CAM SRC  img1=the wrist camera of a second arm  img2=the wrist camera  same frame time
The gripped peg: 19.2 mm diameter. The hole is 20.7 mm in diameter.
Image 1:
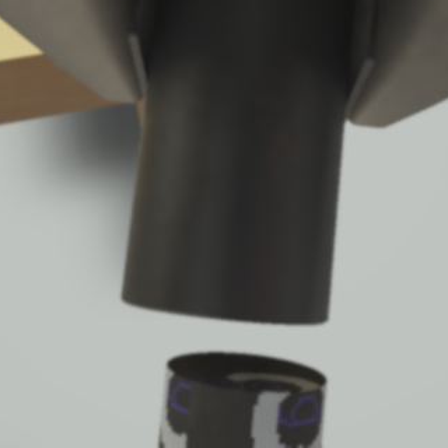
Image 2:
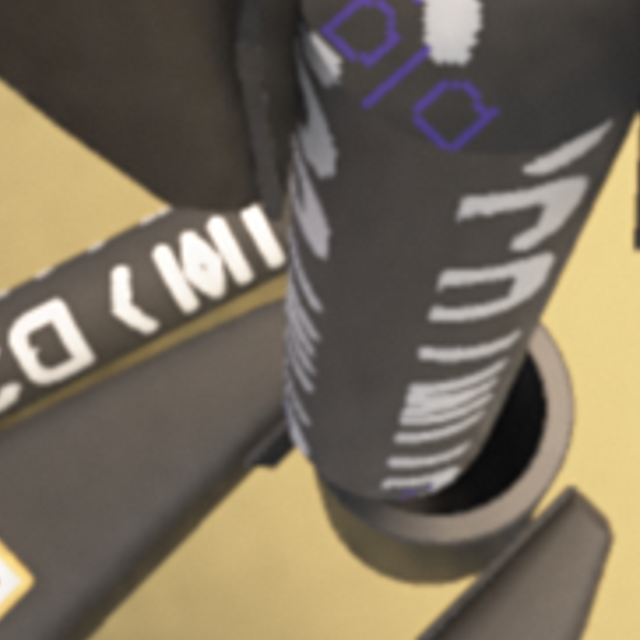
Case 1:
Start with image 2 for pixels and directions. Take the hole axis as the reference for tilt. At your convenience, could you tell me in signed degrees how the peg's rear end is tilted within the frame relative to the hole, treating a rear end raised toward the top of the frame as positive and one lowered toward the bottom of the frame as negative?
+4°
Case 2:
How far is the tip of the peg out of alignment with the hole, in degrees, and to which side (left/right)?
3 degrees, left
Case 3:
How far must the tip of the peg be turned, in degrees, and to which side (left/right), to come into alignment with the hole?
3 degrees, right
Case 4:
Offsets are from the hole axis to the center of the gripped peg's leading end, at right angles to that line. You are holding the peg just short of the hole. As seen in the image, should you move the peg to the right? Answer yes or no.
Yes
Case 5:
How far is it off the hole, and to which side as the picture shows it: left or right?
4.7 mm to the left
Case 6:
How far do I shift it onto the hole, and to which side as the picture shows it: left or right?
4.7 mm to the right
